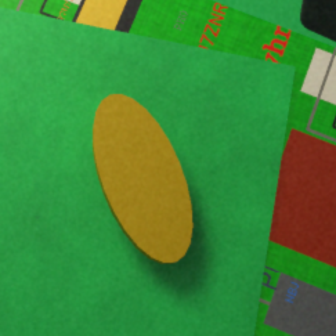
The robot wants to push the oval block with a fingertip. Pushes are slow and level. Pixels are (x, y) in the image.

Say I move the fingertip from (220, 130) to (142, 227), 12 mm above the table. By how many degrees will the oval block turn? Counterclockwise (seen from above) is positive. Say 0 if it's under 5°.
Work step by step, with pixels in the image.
In the image, it goes mostly down.
The center of mass is at (140, 178).
The push's line passes right of the center of mass.
Pushing down, right of the center of mass, turns it clockwise.
Answer: -35
